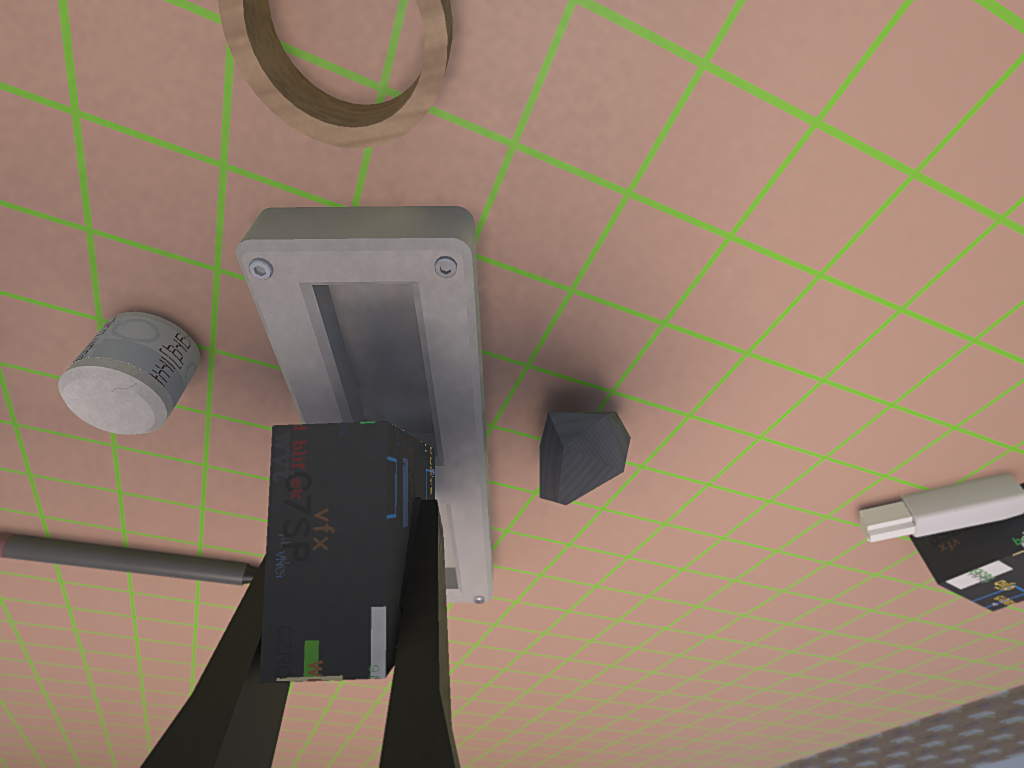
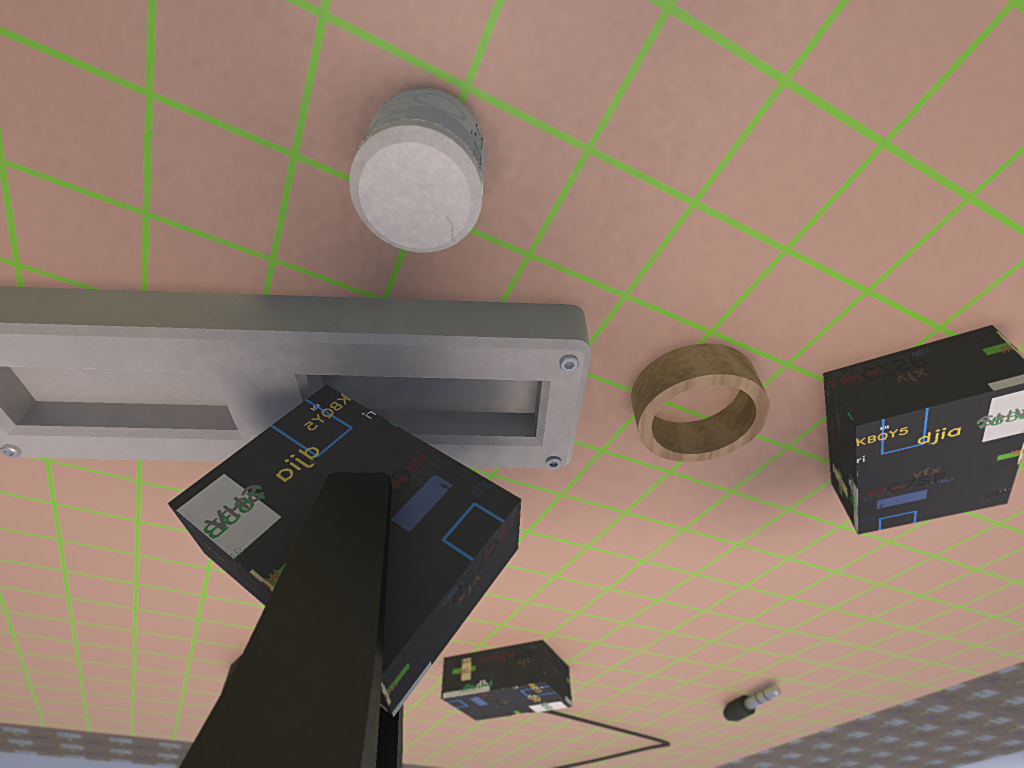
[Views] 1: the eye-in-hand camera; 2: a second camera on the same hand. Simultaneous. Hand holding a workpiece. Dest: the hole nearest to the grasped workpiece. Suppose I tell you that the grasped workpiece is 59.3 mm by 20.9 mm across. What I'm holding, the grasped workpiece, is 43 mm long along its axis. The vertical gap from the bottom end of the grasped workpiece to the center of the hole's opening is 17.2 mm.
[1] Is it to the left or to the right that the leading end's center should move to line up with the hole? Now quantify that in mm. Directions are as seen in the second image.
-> 0.0 mm
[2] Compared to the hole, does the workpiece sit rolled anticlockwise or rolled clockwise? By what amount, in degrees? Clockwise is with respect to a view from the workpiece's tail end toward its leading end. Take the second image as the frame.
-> Anticlockwise, 1°
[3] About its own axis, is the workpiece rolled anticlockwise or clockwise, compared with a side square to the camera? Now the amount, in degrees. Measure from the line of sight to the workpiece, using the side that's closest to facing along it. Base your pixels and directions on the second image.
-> Anticlockwise, 30°
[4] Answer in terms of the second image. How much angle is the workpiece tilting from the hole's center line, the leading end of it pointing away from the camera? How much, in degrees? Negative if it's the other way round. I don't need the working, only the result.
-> -8
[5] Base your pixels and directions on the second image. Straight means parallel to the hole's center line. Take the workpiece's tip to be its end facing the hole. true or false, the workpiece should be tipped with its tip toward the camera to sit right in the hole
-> false
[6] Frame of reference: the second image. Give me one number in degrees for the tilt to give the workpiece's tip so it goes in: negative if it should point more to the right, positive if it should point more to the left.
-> +34°
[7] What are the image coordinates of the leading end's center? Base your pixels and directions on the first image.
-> (371, 439)
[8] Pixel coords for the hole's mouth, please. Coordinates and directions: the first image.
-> (383, 388)
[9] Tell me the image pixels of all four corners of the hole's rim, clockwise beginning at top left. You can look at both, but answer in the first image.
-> (309, 289), (410, 288), (437, 461), (362, 462)
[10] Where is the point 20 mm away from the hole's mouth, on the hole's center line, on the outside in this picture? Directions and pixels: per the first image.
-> (369, 448)
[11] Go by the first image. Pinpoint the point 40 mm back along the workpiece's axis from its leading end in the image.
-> (369, 621)
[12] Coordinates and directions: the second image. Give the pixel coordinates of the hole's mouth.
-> (426, 412)
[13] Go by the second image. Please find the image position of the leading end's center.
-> (419, 463)
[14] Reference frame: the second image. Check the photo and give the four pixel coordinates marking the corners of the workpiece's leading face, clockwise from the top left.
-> (326, 384), (521, 498), (518, 548), (342, 437)
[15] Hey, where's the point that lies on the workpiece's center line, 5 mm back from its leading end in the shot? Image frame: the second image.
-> (405, 477)
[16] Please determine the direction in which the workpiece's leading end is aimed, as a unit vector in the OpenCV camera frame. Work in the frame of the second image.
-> [0.56, -0.57, 0.60]
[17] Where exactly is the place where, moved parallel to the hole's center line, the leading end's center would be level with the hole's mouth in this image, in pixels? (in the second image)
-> (426, 413)
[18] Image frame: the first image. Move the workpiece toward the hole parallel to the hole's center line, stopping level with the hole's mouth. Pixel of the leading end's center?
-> (383, 388)
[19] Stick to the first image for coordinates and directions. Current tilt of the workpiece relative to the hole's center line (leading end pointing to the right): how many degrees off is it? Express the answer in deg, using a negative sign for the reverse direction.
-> -12
